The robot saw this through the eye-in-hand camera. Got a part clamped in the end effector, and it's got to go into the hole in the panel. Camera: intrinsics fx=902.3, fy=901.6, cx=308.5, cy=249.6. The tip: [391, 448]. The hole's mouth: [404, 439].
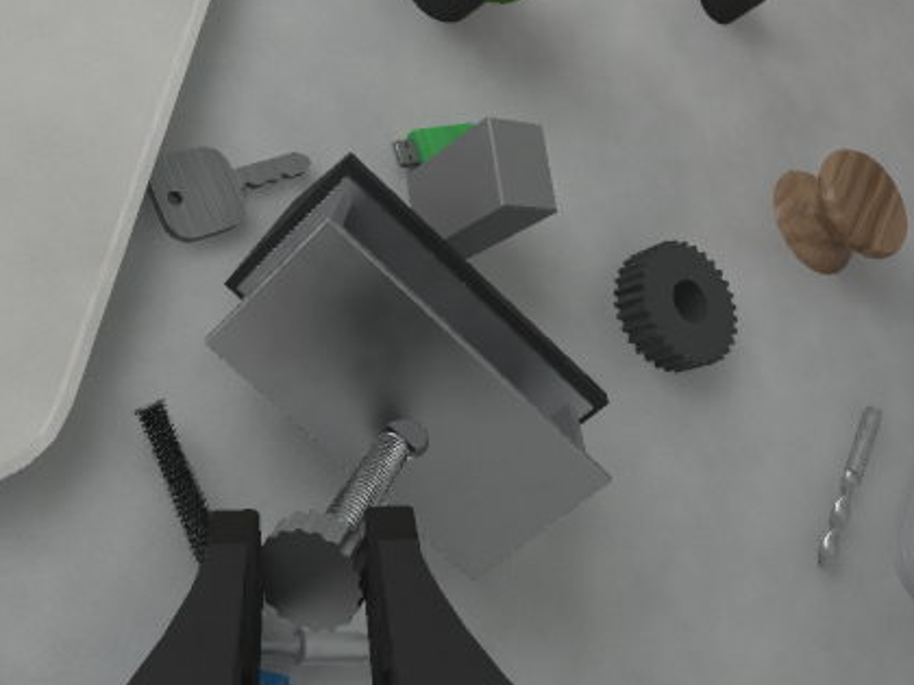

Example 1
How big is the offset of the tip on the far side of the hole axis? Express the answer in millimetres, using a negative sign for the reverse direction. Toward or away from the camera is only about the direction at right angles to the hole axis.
+1.5

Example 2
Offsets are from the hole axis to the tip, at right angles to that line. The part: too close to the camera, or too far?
Too far
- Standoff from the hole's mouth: 1.9 mm
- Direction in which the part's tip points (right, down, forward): [0.36, -0.23, 0.90]
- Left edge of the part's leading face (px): [374, 444]
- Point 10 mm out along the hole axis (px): [401, 466]

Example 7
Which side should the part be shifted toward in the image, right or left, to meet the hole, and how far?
Right, 2.6 mm

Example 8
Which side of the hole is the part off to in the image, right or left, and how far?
Left, 2.6 mm
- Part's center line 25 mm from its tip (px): [355, 505]
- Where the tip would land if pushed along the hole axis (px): [392, 443]

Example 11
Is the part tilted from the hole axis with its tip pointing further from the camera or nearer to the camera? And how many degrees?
Further, 5 deg
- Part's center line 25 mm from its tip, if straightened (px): [381, 520]
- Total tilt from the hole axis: 13 deg
